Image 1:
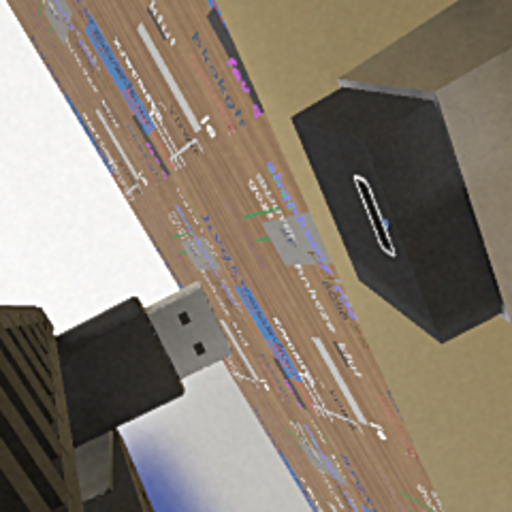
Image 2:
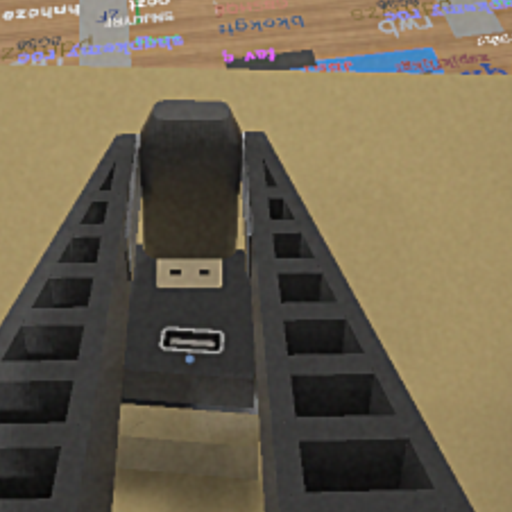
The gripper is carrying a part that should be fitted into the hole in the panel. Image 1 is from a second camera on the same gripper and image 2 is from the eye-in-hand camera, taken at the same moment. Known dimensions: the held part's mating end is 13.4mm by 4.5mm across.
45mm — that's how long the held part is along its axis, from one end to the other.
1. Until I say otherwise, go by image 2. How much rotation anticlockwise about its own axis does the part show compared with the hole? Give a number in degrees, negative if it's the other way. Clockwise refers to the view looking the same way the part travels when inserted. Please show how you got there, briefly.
Across its tip, its midline runs from (158, 280) to (221, 280)
Matched to the hole, that would run from (158, 277) to (221, 283)
So it's rolled about 6° anticlockwise
=> +6
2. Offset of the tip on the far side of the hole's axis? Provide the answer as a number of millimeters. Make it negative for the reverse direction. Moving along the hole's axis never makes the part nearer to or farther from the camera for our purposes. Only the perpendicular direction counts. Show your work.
Image 2: tip at (189, 280), hole at (192, 340)
Image 1: tip at (216, 317), hole at (375, 216)
Let g be the gap along the axis, d the offset away from image 2's camera, and s the offset to the right in image 2
s ≈ 0.1 mm
In image 2 it looks 11.8 mm out along the axis: 0.6 g + 0.8 d = 11.8
In image 1 it looks 28.8 mm out along the axis: 0.97 g + 0.24 d - 0.05 s = 28.8
Solving: g = 32.0 mm, d = -9.2 mm
=> -9.2
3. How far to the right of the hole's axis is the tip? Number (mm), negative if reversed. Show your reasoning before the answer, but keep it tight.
Tip at (189, 280), hole at (192, 340)
Gap along the axis ≈ 32.0 mm
Pushed straight in, it lands at (194, 373)
Its miss has a component of 0.4 px to the right
Scale that way ≈ 4.21 px/mm
Offset = 0.4 / 4.21 = 0.1 mm
=> +0.1
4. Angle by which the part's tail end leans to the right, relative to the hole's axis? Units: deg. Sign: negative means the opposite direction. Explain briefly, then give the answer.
Tip at (189, 280)
30 mm back along its center line: (190, 171)
If it were straight, that would be at (184, 173)
The difference has a component of 6.1 px to the right
At about 5.22 px/mm, that's 6.1 / 5.22 = 1.2 mm
Its tail end leans asin(1.2 / 30) = 2° that way, so its tip points to the left
=> +2
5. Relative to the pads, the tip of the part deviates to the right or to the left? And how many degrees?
left, 2°
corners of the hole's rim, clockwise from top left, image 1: (355, 177), (366, 182), (394, 254), (382, 247)
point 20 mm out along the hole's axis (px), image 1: (270, 274)
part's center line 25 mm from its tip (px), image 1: (85, 382)
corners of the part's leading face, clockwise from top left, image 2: (158, 271), (221, 272), (221, 288), (157, 288)
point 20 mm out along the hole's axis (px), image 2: (189, 284)
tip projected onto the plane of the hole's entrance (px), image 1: (393, 219)
